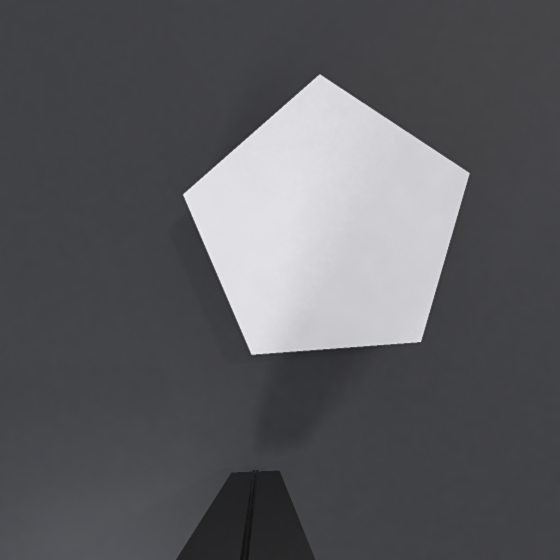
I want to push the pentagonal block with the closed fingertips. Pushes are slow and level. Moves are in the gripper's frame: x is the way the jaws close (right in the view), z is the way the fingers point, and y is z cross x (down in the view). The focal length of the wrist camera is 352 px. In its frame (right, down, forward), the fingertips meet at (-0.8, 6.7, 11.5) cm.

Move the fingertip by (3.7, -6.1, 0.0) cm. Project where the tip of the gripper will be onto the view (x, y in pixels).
(368, 294)

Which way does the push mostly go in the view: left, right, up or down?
up

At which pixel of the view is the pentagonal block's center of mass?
(324, 232)

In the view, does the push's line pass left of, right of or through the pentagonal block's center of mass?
Right of it

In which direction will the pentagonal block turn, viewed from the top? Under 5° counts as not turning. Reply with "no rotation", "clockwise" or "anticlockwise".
anticlockwise
